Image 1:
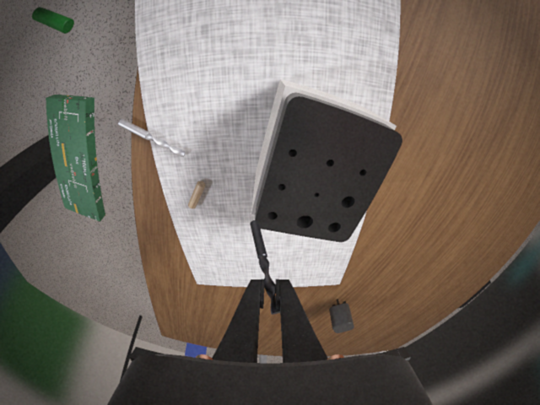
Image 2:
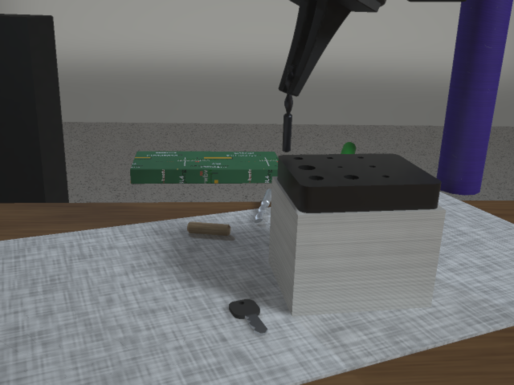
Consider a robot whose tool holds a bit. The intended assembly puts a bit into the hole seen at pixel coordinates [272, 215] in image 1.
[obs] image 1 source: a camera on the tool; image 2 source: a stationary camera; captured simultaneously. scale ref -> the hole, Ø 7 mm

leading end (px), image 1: x=254, y=222
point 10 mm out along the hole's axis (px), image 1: x=272, y=225
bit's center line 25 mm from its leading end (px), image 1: x=261, y=252
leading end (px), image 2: x=286, y=150
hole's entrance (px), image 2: x=298, y=158
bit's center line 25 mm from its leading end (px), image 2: x=287, y=119
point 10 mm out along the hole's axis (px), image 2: x=299, y=144
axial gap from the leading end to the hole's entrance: 3.0 mm
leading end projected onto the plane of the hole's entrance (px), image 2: x=286, y=154
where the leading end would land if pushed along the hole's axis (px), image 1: x=254, y=219
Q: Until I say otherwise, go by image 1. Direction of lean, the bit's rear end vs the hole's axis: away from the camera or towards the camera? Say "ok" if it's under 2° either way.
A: away
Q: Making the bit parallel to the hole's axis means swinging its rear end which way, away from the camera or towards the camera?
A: towards
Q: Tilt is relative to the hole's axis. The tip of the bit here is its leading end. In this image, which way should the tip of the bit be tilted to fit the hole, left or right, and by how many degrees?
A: Right, 13 degrees
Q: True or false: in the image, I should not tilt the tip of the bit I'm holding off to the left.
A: True
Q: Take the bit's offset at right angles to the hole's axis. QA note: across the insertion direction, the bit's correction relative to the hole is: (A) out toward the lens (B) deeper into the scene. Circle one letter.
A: A
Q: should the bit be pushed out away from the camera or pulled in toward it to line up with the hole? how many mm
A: pulled in toward the camera, 4.1 mm
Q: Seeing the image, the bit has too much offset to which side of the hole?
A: The left
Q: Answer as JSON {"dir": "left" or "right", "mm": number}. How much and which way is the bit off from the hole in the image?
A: {"dir": "left", "mm": 12.0}
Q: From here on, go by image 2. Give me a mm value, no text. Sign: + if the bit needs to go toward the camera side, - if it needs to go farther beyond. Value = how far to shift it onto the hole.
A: 9.1
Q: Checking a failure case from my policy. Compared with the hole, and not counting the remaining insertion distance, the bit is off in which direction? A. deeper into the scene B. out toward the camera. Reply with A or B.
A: A
